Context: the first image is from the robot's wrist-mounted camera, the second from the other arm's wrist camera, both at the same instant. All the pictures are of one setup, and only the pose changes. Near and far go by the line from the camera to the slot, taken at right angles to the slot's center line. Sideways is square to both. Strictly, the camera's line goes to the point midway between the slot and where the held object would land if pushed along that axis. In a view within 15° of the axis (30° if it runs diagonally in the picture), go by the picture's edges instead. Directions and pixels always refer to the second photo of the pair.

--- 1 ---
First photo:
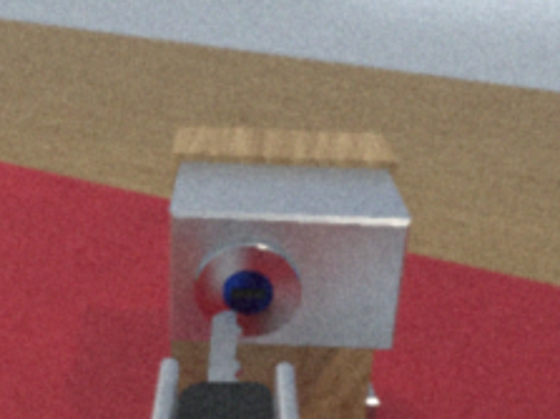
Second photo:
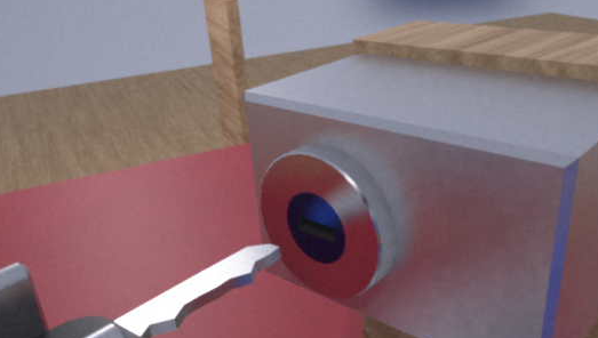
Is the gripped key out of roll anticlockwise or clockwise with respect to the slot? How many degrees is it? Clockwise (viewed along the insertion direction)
4° anticlockwise

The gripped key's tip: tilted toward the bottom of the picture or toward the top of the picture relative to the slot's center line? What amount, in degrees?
0°

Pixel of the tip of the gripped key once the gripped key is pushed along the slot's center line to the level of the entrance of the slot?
[297, 237]

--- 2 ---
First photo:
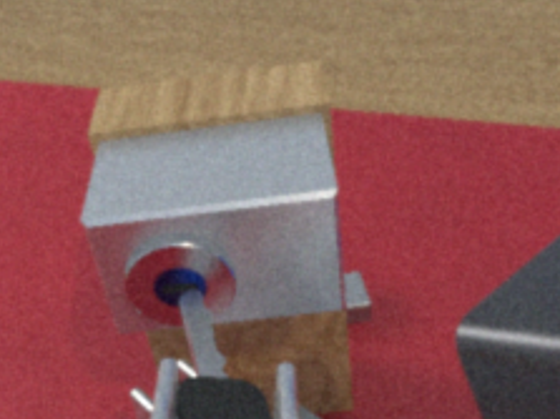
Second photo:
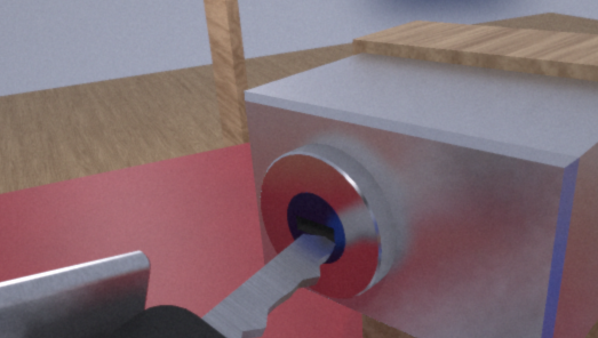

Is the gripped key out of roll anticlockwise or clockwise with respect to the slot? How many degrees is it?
26° clockwise

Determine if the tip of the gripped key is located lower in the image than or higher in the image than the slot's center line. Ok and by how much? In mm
4 mm lower

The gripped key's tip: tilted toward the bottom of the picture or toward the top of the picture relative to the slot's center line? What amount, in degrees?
6° up

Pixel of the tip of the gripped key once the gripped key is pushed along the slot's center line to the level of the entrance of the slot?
[329, 243]

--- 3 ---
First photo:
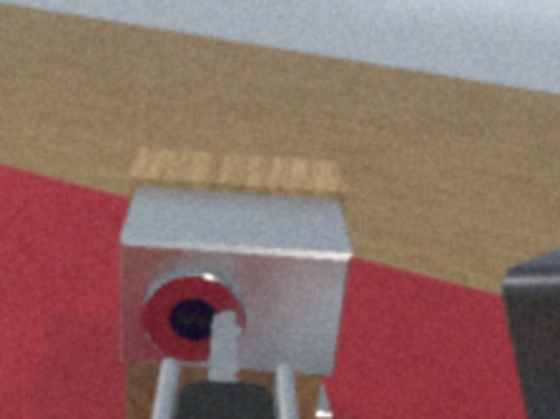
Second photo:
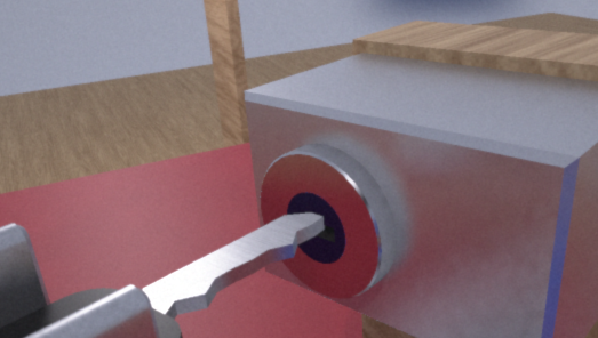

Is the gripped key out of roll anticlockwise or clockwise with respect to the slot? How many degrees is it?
2° anticlockwise

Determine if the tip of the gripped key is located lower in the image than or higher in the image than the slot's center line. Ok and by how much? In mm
1 mm higher

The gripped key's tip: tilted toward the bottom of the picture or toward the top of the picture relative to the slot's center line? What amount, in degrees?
1° down

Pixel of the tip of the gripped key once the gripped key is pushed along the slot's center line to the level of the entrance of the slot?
[355, 198]

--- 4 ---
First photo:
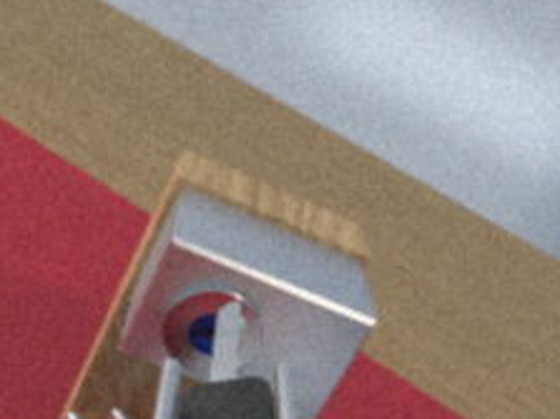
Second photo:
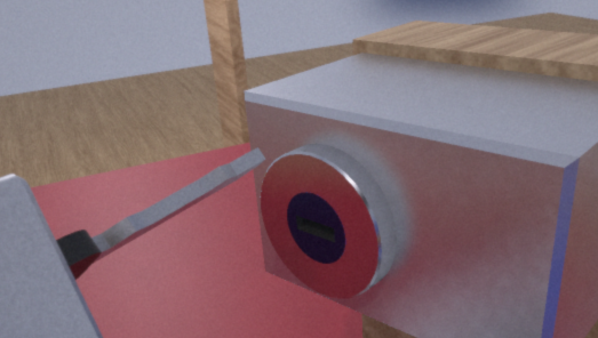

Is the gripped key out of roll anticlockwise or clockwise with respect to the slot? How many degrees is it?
37° anticlockwise

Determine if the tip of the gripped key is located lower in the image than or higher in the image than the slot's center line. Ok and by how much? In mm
16 mm higher

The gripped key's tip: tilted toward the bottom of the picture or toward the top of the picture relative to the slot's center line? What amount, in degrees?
5° up

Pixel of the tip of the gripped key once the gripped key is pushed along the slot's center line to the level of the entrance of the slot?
[305, 135]

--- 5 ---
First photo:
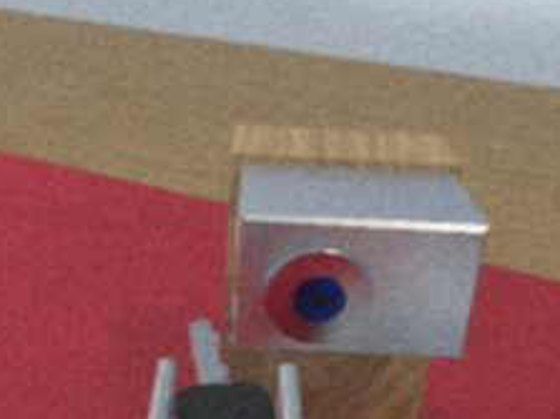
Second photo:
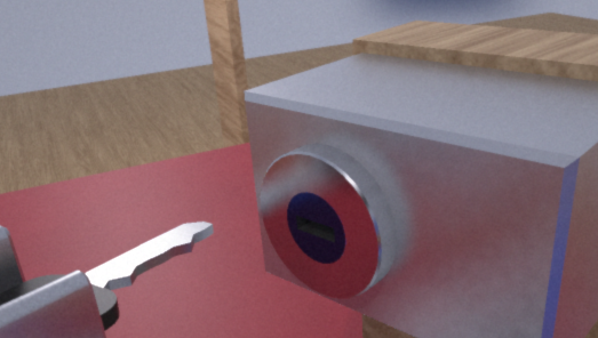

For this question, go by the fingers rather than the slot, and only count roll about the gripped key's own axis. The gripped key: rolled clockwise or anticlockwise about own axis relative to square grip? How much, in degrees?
0°

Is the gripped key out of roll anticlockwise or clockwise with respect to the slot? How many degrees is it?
1° anticlockwise

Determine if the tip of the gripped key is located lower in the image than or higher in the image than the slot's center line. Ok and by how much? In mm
11 mm higher

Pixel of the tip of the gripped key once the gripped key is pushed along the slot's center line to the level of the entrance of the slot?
[213, 224]
